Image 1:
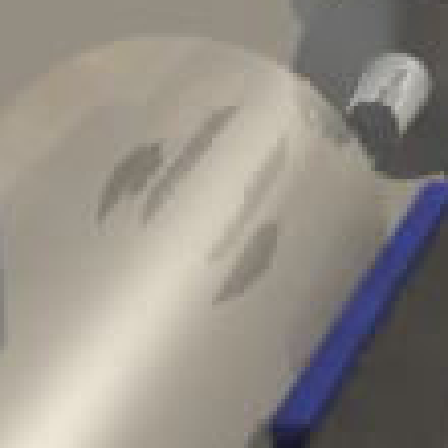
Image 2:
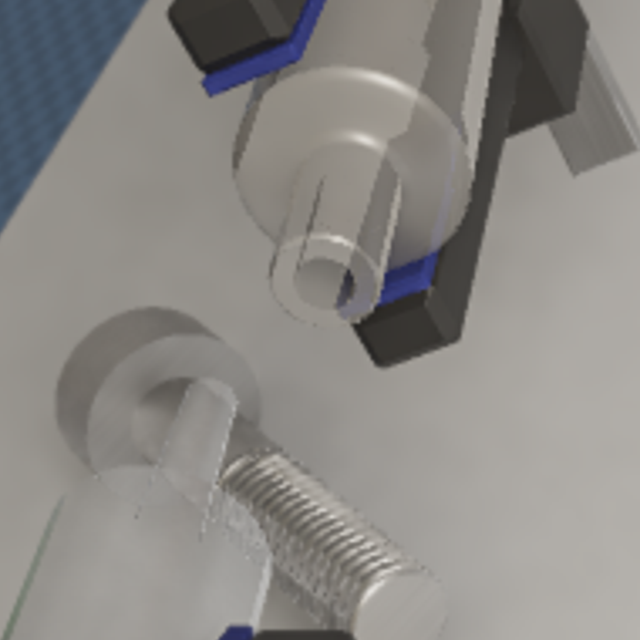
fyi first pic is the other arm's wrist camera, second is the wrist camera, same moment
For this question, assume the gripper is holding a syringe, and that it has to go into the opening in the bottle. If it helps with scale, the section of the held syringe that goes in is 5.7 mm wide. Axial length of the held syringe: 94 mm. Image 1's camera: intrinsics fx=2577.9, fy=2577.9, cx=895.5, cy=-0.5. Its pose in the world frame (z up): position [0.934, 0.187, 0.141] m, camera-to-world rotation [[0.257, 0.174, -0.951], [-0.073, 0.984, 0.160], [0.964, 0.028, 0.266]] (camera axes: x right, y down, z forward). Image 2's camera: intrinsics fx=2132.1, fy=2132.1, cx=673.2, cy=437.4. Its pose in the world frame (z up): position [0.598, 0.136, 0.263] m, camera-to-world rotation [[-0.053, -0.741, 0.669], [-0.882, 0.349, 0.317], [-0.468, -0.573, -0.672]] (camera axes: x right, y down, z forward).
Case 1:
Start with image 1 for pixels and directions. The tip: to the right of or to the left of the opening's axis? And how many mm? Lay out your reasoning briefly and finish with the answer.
Tip at (370, 128), opening at (243, 146)
Gap along the axis ≈ 23.6 mm
Pushed straight in, it lands at (324, 212)
Its miss has a component of 77.0 px to the right
Scale that way ≈ 14.43 px/mm
Offset = 77.0 / 14.43 = 5.3 mm
=> Right, 5.3 mm
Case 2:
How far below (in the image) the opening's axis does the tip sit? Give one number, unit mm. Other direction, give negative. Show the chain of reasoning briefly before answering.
Tip at (370, 128), opening at (243, 146)
Gap along the axis ≈ 23.6 mm
Pushed straight in, it lands at (324, 212)
Its miss has a component of 67.0 px toward the bottom of the picture
Scale that way ≈ 13.78 px/mm
Offset = 67.0 / 13.78 = 4.9 mm
=> 4.9
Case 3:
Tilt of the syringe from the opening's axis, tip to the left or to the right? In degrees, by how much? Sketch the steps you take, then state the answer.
Tip at (370, 128)
50 mm back along its center line: (433, 19)
If it were straight, that would be at (441, 1)
The difference has a component of 8.3 px to the left
At about 10.26 px/mm, that's 8.3 / 10.26 = 0.8 mm
Its back end leans asin(0.8 / 50) = 1° that way, so its tip points to the right
=> Right, 1 degree
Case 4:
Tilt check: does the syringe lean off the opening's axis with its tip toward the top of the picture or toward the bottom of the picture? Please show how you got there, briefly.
Tip at (370, 128)
50 mm back along its center line: (433, 19)
If it were straight, that would be at (441, 1)
The difference has a component of 18.4 px toward the bottom of the picture
At about 9.96 px/mm, that's 18.4 / 9.96 = 1.8 mm
Its back end leans asin(1.8 / 50) = 2° that way, so its tip points toward the top of the picture
=> Up
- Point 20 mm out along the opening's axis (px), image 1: (292, 80)
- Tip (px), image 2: (211, 398)
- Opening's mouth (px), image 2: (324, 283)
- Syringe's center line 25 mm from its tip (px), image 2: (148, 588)
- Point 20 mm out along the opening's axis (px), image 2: (294, 402)
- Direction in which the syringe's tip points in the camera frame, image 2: [0.03, -0.62, 0.78]
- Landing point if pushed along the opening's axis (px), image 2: (254, 258)
